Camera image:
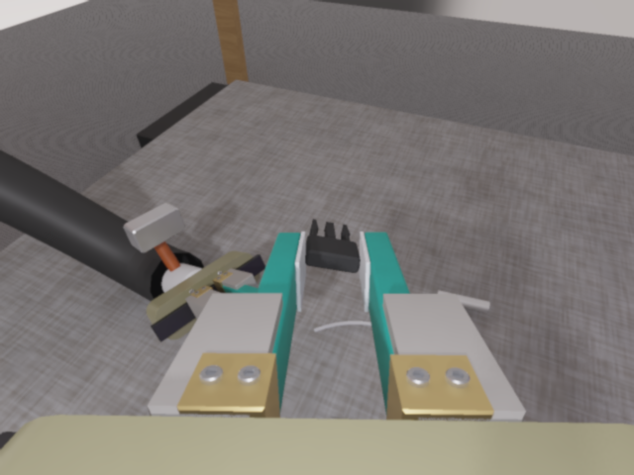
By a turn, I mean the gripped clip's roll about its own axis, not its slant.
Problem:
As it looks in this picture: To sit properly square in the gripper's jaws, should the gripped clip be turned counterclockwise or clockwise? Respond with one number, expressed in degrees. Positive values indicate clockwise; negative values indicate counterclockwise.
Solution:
-13

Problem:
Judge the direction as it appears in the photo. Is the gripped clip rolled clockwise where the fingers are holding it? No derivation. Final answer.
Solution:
yes
